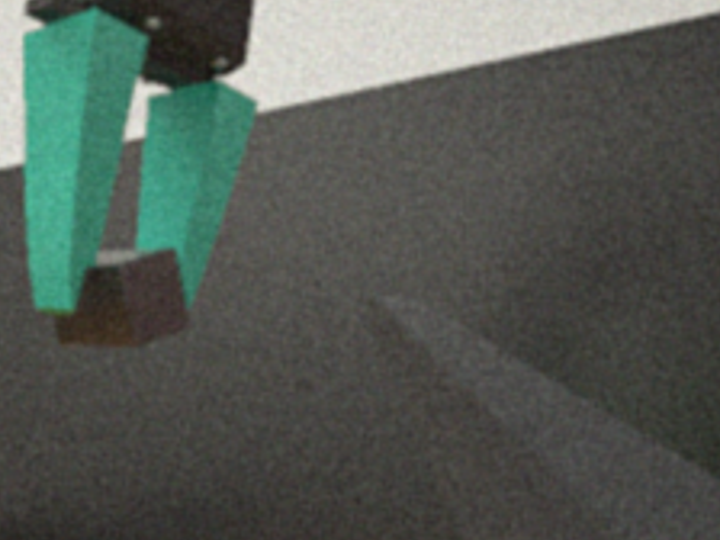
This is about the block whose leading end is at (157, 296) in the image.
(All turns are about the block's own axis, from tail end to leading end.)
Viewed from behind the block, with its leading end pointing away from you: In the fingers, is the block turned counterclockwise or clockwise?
clockwise

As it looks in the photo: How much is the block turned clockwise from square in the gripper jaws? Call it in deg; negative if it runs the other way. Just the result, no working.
-25
